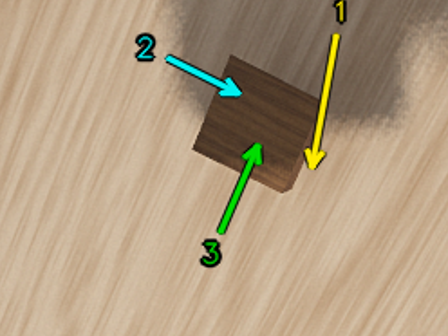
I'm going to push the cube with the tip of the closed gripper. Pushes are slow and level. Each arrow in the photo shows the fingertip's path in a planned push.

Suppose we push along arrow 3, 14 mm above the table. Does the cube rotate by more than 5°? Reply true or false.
false
